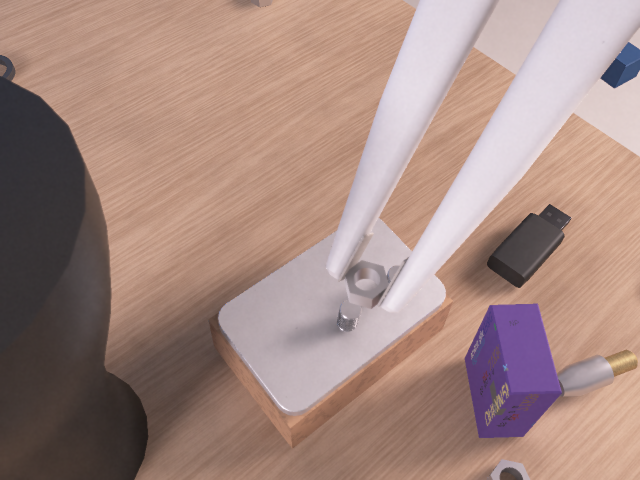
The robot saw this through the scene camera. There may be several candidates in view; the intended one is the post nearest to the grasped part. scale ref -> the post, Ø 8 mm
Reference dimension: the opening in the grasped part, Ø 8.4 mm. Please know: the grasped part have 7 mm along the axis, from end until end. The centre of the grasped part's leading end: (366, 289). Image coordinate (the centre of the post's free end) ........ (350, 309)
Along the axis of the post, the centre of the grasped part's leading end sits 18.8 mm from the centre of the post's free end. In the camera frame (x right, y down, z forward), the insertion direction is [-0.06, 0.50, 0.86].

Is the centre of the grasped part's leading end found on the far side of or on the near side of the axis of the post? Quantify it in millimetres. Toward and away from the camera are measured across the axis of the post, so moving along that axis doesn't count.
Near side, 0.5 mm
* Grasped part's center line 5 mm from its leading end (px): (366, 282)
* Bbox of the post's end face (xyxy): [339, 299, 361, 319]
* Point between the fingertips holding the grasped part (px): (362, 290)
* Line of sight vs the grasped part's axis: 30°
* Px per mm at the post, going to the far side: 2.6
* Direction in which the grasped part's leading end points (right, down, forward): [0.03, 0.57, 0.82]
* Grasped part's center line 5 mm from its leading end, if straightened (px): (368, 283)
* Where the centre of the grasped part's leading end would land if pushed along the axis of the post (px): (359, 312)
